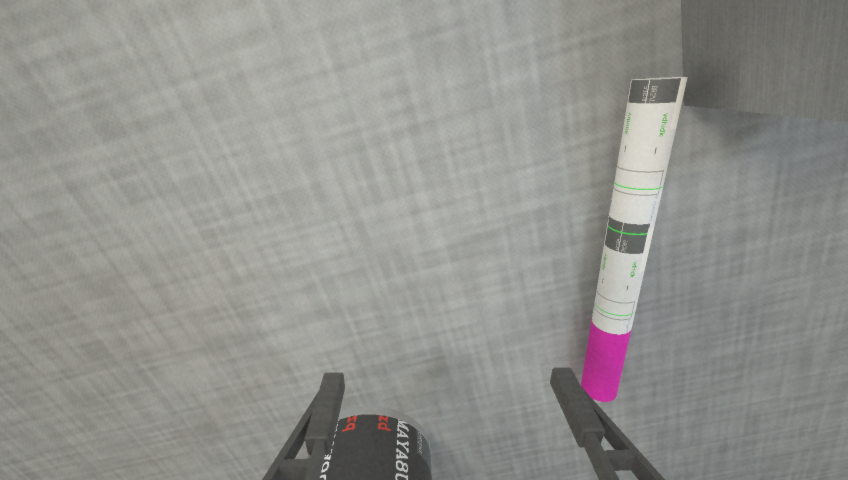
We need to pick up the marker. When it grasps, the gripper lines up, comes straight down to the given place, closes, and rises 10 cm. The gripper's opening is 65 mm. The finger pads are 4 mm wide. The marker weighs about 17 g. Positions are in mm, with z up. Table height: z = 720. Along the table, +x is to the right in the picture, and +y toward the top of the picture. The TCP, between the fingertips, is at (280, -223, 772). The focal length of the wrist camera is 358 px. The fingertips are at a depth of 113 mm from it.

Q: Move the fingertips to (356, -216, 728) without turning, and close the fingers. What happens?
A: It's held firmly, and lifts cleanly.

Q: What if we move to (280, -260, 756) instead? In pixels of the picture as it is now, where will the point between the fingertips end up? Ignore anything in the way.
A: (442, 415)

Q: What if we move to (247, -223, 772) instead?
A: (344, 379)

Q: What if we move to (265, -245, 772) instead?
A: (403, 427)

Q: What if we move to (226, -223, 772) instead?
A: (275, 379)
